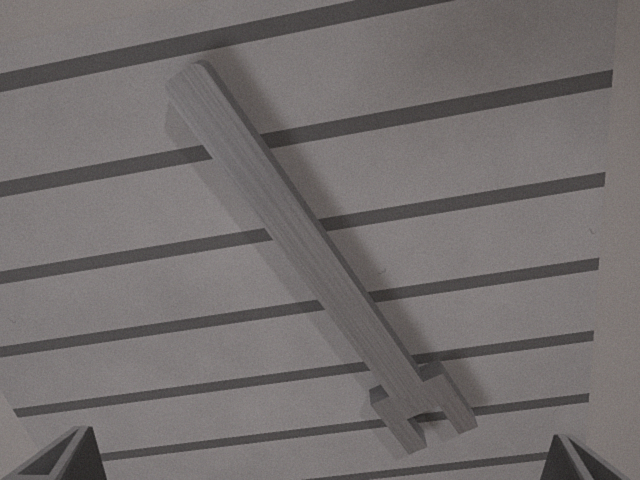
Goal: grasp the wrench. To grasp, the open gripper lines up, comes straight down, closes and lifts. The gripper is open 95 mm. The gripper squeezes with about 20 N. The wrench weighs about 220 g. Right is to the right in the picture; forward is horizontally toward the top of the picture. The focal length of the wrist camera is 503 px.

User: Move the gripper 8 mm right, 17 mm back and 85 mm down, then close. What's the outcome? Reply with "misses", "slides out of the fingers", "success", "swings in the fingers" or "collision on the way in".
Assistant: success
